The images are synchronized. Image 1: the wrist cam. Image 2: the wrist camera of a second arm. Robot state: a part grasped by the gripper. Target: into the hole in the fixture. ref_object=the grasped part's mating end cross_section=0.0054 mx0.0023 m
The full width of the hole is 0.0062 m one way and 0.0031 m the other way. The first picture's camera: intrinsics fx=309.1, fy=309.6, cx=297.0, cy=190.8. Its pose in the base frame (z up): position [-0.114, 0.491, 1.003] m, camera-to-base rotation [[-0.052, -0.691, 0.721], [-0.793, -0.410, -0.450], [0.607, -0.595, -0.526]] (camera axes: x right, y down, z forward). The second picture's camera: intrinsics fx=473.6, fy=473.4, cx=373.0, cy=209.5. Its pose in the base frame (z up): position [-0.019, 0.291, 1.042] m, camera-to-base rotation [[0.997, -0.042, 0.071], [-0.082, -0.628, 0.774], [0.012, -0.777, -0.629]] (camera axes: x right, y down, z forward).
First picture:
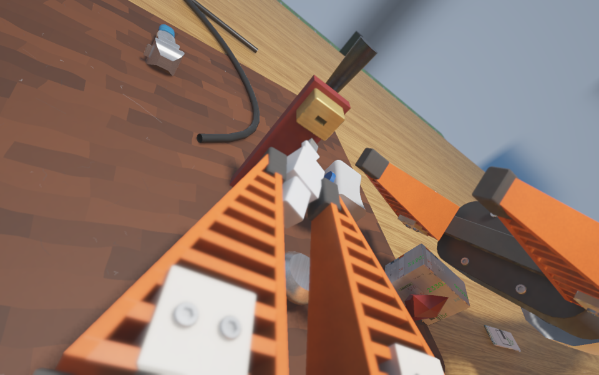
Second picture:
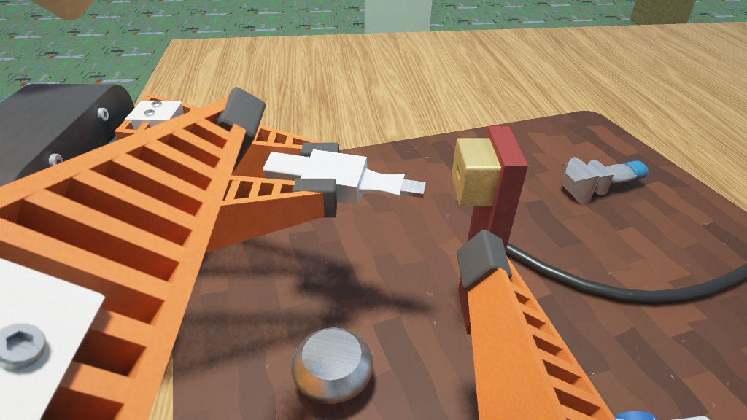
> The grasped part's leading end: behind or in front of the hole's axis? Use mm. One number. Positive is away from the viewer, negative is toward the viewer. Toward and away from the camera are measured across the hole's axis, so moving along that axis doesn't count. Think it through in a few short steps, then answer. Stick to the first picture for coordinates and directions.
The first picture: tip at (313, 143), hole at (320, 120)
The second picture: tip at (424, 190), hole at (458, 171)
Let g be the gap along the axis, d the offset away from the first picture's camera, and s the offset to the right in the first picture
s ≈ -4.8 mm
In the first picture it looks 10.4 mm out along the axis: 0.48 g + 0.87 d + 0.03 s = 10.4
In the second picture it looks 11.7 mm out along the axis: 0.98 g - 0.03 d - 0.19 s = 11.7
Solving: g = 11.2 mm, d = 5.9 mm
Answer: +5.9

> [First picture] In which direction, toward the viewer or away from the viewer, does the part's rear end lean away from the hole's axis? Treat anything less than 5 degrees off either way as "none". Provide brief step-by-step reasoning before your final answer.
Tip at (313, 143)
50 mm back along its center line: (292, 199)
If it were straight, that would be at (318, 216)
The difference has a component of 16.6 px toward the viewer
At about 1.95 px/mm, that's 16.6 / 1.95 = 8.5 mm
Its rear end leans asin(8.5 / 50) = 10° that way, so its tip points away from the viewer
Answer: toward

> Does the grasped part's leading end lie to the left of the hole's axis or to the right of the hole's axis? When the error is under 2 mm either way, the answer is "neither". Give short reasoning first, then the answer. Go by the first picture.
Tip at (313, 143), hole at (320, 120)
Gap along the axis ≈ 11.2 mm
Pushed straight in, it lands at (312, 131)
Its miss has a component of 9.3 px to the left
Scale that way ≈ 1.95 px/mm
Offset = 9.3 / 1.95 = 4.8 mm
Answer: left

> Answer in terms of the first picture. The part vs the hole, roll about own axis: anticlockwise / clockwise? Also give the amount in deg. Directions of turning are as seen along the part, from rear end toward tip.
clockwise, 13 degrees

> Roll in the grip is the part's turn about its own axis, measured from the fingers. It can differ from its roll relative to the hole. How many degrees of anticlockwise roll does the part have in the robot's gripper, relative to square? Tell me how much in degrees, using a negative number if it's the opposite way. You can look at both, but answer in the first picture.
-15
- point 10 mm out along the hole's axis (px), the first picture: (321, 130)
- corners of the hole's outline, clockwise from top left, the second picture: (457, 163), (460, 173), (458, 180), (456, 170)
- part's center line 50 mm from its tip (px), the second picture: (292, 170)
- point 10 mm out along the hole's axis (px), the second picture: (429, 171)
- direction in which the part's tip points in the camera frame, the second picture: [0.97, 0.15, -0.17]
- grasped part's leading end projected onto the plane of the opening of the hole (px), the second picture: (455, 190)

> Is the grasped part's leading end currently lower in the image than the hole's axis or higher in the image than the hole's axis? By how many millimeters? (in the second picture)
lower, 6.5 mm
